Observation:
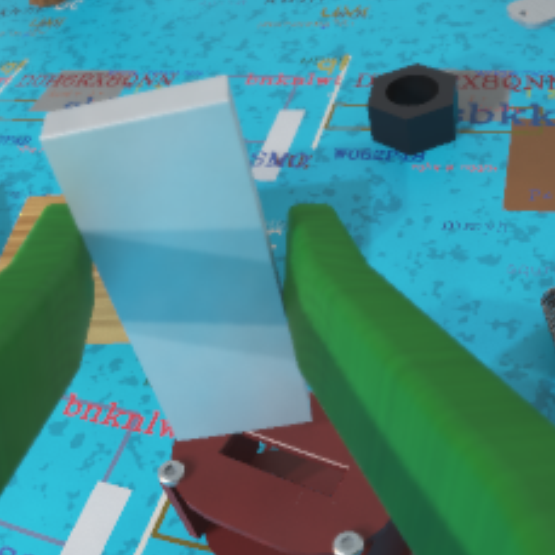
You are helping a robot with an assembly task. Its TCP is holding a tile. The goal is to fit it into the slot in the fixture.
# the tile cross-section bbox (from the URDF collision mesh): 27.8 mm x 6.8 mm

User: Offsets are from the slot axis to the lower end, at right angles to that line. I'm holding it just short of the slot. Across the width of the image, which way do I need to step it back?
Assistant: To the right.

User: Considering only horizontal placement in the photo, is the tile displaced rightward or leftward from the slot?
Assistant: It's displaced leftward.

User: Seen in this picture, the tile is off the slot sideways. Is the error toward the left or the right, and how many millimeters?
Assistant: Toward the left, 5 mm

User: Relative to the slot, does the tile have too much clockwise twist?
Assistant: No.

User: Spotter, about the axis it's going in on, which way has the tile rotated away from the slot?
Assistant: Counterclockwise

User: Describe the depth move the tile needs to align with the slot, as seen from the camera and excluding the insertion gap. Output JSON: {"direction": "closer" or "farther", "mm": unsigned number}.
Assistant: {"direction": "closer", "mm": 2}

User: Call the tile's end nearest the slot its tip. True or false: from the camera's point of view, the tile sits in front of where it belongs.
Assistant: False
